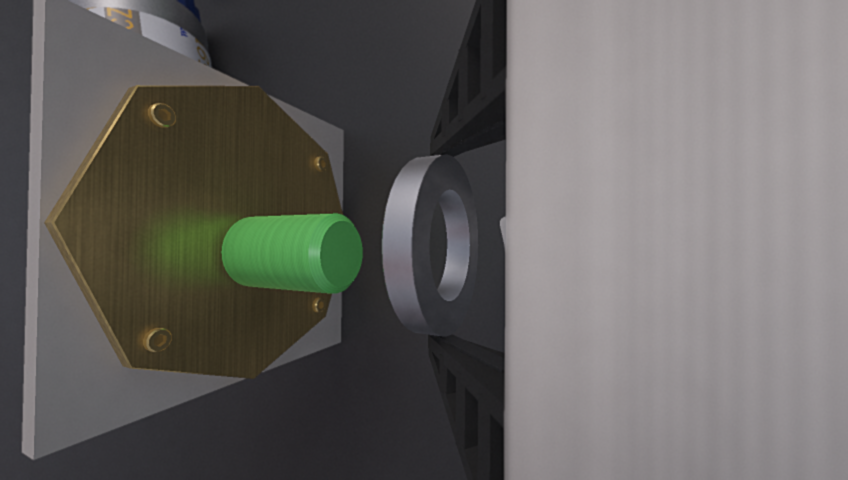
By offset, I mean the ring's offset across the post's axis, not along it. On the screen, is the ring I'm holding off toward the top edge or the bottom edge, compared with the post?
top

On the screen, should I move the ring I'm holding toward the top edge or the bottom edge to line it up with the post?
bottom
